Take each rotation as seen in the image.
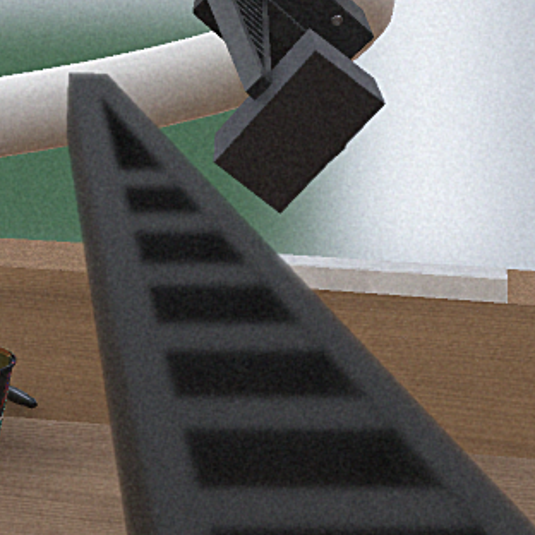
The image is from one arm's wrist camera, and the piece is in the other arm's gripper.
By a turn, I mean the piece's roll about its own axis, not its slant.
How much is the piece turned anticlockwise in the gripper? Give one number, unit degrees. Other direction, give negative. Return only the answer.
4
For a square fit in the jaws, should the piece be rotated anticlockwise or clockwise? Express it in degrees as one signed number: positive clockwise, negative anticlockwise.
4
